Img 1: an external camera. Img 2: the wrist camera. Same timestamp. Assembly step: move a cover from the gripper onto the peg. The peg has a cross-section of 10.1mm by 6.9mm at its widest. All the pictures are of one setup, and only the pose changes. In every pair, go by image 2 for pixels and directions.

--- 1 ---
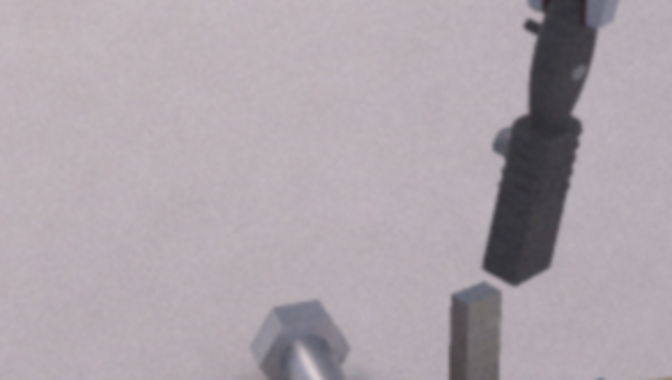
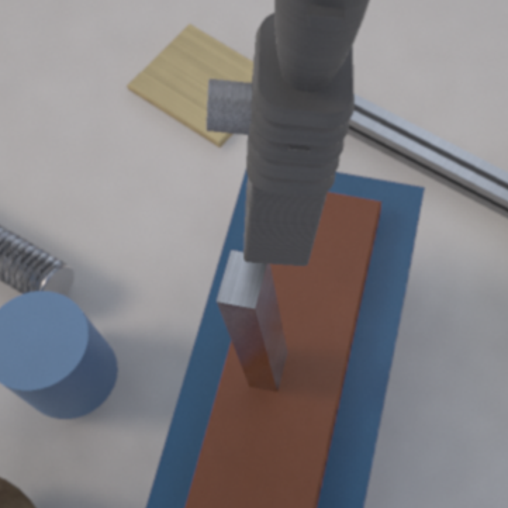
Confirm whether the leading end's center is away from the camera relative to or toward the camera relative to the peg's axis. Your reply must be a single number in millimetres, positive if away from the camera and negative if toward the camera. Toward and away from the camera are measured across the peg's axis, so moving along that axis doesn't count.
5.3
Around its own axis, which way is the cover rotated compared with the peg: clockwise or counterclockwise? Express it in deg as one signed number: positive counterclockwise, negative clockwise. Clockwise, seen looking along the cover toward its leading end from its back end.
12
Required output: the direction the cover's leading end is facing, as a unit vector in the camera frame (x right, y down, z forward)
[-0.17, 0.40, 0.90]
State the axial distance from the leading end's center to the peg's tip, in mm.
5.5 mm

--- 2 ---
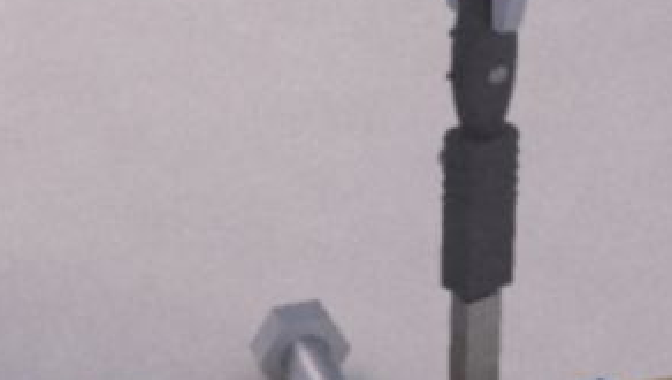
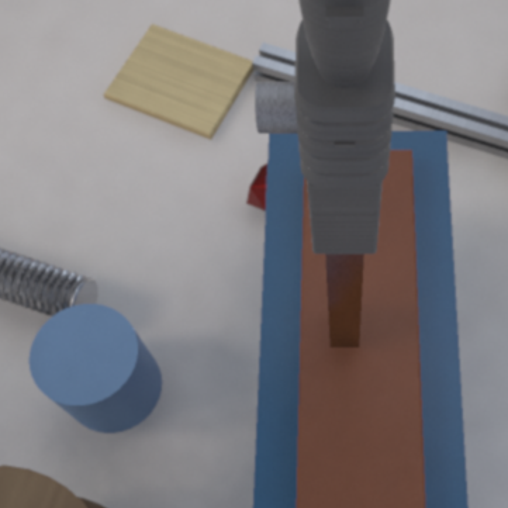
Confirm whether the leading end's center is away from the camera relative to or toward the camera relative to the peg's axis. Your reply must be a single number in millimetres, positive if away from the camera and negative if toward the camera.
0.0
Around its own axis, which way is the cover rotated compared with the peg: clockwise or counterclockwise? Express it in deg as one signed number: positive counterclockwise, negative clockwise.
0
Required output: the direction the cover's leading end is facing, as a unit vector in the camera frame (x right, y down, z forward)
[0.00, 0.37, 0.93]
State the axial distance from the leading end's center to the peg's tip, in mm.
2.2 mm

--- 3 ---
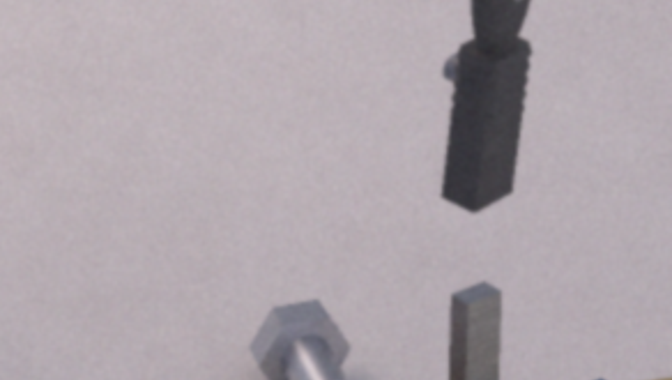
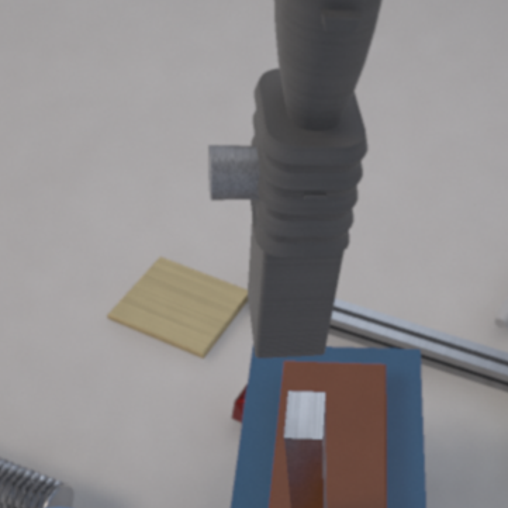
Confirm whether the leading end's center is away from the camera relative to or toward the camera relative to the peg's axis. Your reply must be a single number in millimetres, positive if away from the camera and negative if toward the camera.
1.5
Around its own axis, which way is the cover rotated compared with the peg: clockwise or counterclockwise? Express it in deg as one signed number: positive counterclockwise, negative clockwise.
11
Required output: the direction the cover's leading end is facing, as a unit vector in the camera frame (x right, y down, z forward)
[-0.14, 0.63, 0.77]
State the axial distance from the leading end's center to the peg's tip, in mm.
24.8 mm

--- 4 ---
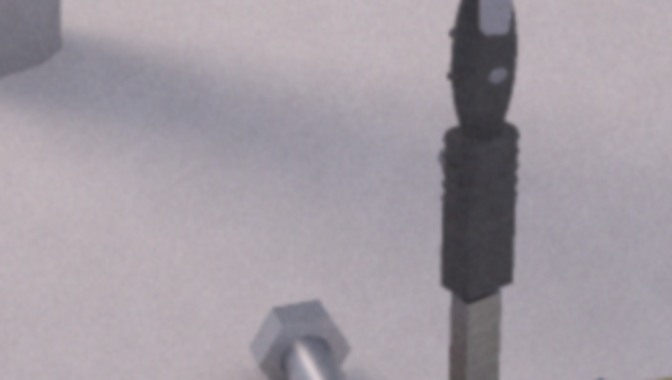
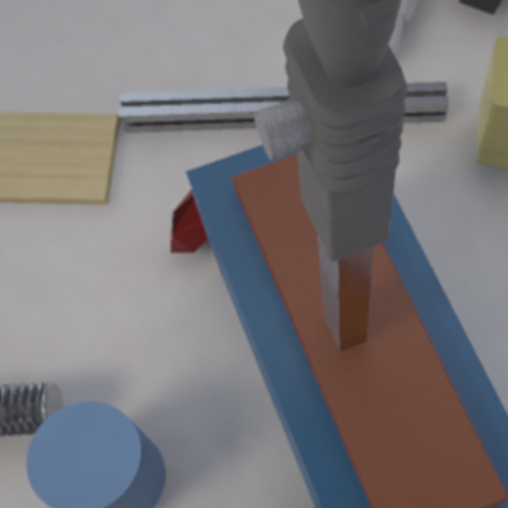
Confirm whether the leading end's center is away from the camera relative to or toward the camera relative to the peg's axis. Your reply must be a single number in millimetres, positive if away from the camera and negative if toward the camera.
0.0
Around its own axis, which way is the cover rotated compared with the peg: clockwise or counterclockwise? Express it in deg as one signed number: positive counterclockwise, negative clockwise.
0
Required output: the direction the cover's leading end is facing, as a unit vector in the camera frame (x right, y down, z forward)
[0.00, 0.37, 0.93]
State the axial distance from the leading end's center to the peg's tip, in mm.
2.2 mm

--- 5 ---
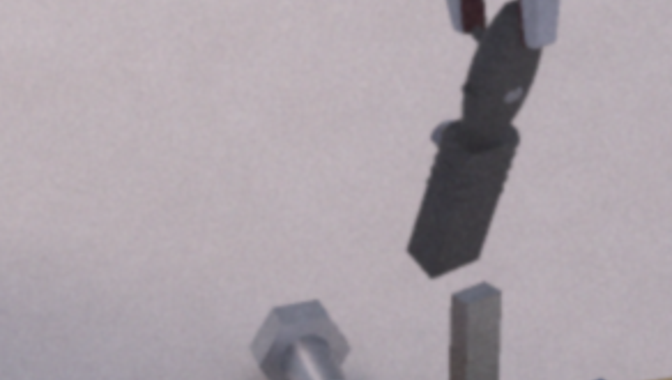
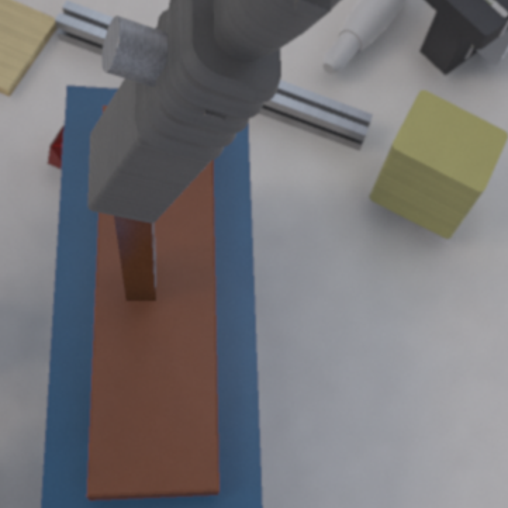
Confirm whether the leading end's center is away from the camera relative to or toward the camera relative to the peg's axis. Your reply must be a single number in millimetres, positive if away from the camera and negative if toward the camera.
-10.1
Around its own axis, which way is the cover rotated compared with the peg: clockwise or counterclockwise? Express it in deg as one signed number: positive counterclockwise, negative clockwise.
1
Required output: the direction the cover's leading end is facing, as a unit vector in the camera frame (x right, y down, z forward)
[-0.56, 0.30, 0.78]
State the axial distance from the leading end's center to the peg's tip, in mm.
13.4 mm

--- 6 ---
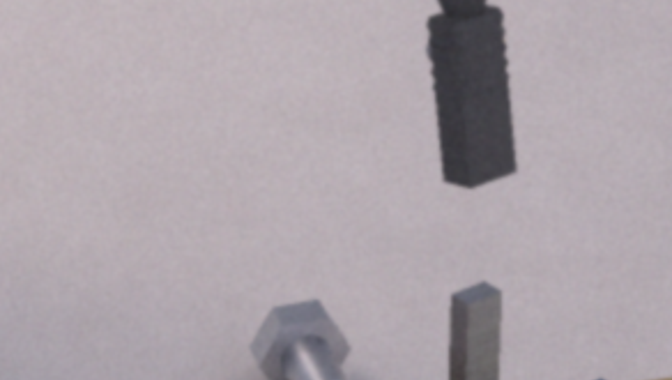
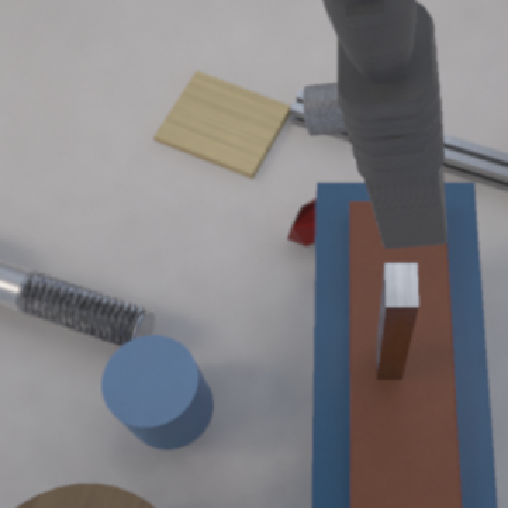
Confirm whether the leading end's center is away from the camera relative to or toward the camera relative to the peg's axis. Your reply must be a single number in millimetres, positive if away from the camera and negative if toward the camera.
-0.1
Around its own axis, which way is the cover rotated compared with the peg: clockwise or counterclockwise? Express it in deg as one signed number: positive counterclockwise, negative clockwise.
0
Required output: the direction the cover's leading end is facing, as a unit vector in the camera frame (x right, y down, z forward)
[0.17, 0.35, 0.92]
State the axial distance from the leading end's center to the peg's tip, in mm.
30.9 mm
